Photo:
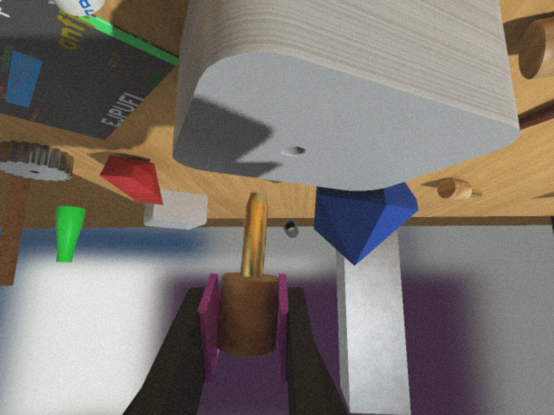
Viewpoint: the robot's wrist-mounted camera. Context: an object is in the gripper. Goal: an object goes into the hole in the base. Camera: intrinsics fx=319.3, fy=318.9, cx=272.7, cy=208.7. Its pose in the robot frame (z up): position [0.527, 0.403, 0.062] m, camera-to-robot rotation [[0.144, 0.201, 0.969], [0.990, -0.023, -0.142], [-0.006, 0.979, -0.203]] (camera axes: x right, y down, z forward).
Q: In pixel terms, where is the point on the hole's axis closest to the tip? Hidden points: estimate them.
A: (293, 193)
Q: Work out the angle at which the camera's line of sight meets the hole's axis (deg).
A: 68
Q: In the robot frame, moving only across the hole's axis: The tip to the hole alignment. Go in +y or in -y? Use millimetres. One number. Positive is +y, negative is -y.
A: 9.3
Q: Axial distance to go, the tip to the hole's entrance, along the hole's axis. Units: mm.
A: 11.8 mm
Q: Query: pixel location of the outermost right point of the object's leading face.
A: (265, 194)
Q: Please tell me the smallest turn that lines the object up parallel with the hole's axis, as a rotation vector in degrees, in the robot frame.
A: [-5, -5, 0]
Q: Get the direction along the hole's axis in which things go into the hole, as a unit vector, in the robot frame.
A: [0.00, 0.00, -1.00]
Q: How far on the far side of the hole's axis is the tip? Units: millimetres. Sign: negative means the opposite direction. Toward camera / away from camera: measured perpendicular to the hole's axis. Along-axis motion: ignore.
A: 0.2
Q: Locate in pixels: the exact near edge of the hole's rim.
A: (294, 146)
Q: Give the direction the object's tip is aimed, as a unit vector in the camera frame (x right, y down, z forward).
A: [0.07, -0.99, 0.11]
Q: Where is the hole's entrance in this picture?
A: (293, 151)
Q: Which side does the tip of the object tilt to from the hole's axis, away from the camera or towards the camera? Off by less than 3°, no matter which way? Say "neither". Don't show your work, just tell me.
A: towards
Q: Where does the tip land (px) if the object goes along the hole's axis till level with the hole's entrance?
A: (258, 151)
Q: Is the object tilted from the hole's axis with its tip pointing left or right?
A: right
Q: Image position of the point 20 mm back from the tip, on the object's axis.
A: (252, 269)
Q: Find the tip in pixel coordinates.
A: (258, 193)
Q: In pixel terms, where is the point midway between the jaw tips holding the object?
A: (249, 305)
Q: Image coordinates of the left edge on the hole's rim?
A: (281, 151)
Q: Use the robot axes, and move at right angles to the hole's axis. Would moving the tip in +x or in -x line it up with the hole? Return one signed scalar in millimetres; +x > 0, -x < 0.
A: 1.1
